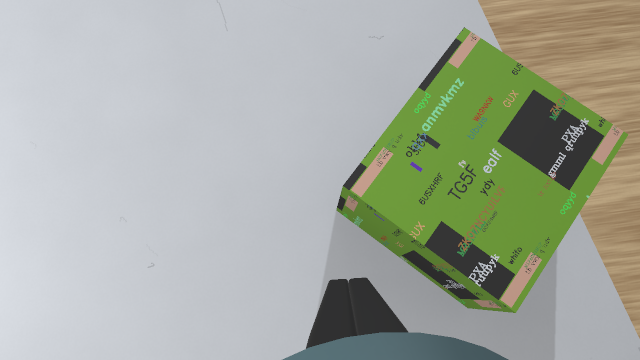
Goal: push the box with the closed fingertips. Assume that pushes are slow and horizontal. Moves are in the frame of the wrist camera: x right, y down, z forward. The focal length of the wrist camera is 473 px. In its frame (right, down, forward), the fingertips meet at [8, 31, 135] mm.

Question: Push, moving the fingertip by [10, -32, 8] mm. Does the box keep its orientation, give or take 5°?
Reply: No.
